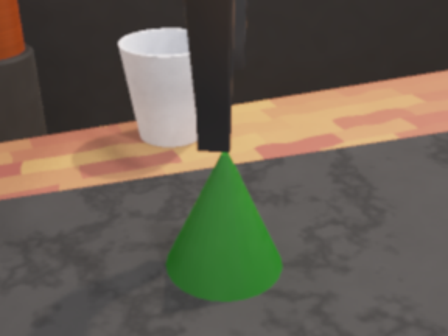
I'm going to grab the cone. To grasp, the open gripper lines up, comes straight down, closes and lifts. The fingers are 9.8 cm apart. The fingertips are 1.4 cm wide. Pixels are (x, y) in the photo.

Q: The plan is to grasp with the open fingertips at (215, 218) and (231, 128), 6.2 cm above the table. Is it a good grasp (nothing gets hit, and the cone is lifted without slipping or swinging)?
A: Yes.
